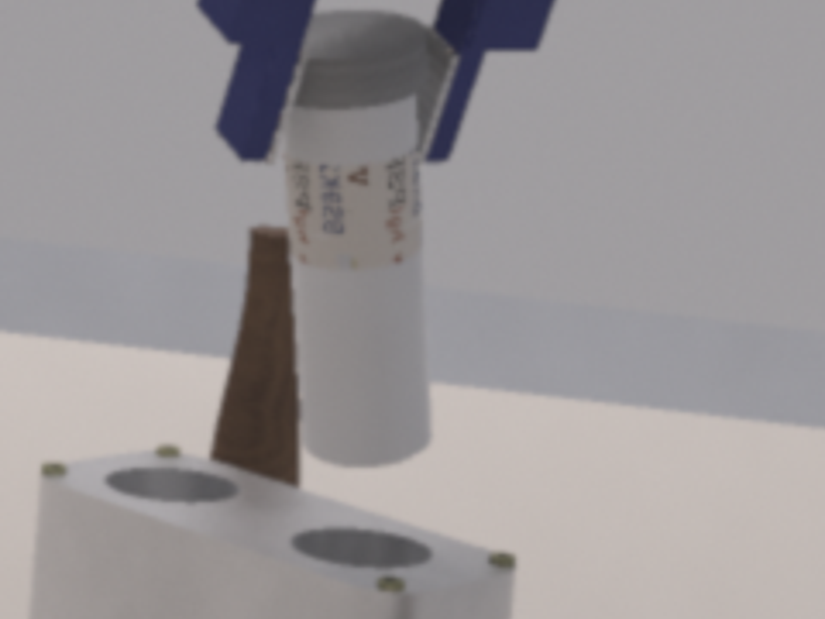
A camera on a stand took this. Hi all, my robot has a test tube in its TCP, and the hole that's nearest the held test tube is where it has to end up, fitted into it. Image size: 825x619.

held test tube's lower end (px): [367, 443]
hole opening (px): [361, 547]
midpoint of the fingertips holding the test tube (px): [331, 150]
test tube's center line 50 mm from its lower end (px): [354, 213]
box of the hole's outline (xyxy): [290, 528, 433, 568]
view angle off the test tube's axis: 65.3°
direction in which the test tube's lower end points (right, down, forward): [0.04, 0.94, 0.34]
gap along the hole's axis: 21.6 mm
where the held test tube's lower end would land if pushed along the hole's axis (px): [357, 545]
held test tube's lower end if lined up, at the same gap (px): [371, 444]
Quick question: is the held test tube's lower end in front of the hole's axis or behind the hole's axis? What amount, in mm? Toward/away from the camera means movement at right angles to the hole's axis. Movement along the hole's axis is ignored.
Unclear from this view: somewhere between 4.0 mm in front and 7.0 mm behind. A closer look or another angle would help.
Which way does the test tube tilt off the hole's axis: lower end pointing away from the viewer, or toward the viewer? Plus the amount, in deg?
away, 11.6°
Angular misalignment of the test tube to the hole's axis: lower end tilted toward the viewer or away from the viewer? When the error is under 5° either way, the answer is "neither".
away
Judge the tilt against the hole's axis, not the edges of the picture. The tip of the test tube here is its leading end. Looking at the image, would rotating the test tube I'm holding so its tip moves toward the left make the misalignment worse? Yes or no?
No
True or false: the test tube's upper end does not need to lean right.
false
